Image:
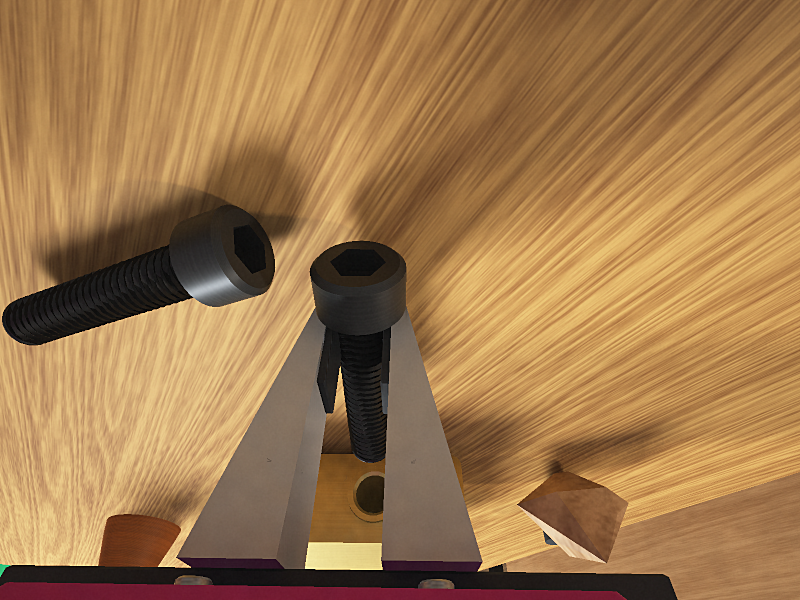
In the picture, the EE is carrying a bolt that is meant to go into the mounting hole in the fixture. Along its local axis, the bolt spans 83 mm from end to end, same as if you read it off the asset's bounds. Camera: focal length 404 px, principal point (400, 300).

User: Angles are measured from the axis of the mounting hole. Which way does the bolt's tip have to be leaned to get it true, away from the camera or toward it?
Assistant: Away
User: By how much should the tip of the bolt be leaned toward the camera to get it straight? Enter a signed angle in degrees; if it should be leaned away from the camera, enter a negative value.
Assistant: -6.1°
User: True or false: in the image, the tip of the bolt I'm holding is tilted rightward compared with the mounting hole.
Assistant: False
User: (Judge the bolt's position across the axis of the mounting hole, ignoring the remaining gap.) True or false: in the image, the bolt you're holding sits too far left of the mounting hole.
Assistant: False
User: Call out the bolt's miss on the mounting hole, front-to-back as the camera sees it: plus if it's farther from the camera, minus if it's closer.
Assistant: -1.5 mm
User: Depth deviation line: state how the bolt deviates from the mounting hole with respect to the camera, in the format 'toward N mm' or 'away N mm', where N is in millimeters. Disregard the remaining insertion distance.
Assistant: toward 1.5 mm
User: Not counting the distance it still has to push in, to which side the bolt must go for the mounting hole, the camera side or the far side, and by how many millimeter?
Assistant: To the far side, 1.5 mm.
